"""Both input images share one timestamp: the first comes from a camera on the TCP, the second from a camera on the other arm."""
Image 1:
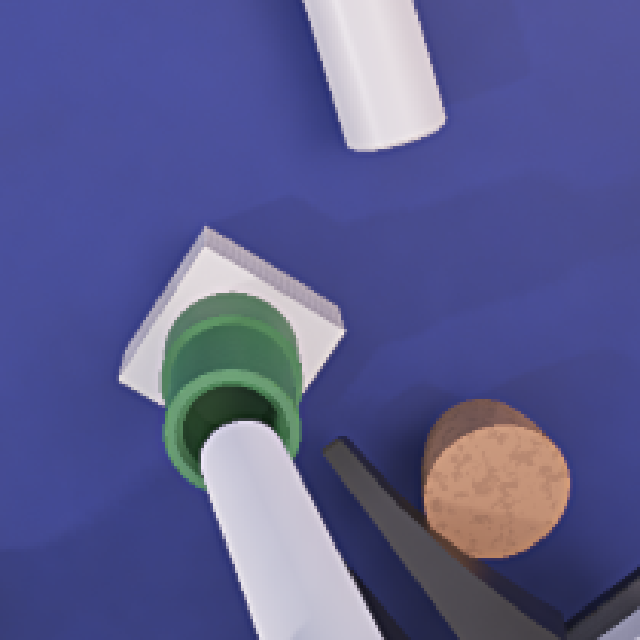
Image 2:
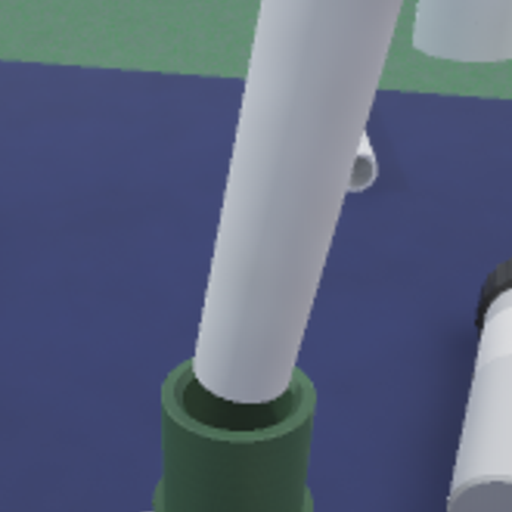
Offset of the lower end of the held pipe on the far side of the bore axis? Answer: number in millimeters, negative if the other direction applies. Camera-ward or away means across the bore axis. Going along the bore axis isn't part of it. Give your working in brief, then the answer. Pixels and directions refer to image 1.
Image 1: tip at (242, 459), bore at (231, 434)
Image 2: tip at (241, 370), bore at (237, 390)
Let g be the gap along the axis, d the offset away from image 1's camera, and s the offset to the right in image 1
s ≈ 2.0 mm
In image 1 it looks 4.8 mm out along the axis: 0.41 g + 0.91 d - 0.01 s = 4.8
In image 2 it looks 3.4 mm out along the axis: 0.8 g - 0.5 d - 0.32 s = 3.4
Solving: g = 6.5 mm, d = 2.4 mm
Answer: 2.4
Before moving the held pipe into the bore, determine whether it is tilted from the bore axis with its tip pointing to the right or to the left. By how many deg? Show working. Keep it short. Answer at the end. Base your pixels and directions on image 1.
Tip at (242, 459)
50 mm back along its center line: (302, 598)
If it were straight, that would be at (246, 602)
The difference has a component of 55.4 px to the right
At about 6.73 px/mm, that's 55.4 / 6.73 = 8.2 mm
Its rear end leans asin(8.2 / 50) = 9° that way, so its tip points to the left
Answer: Left, 9°
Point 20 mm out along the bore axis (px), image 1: (232, 480)
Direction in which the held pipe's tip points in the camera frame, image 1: [-0.16, -0.31, 0.94]
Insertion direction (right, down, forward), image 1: [0.01, -0.32, 0.95]
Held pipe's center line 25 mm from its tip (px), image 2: (273, 238)
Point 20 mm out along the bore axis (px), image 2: (242, 288)
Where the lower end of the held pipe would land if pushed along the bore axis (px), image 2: (239, 401)
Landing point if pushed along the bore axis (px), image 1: (242, 445)
